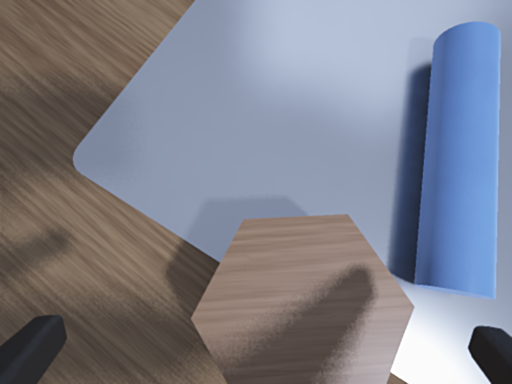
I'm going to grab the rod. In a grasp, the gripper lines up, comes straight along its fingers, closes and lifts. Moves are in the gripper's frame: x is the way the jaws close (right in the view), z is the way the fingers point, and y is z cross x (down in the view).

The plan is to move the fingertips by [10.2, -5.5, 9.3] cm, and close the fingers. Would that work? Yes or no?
No
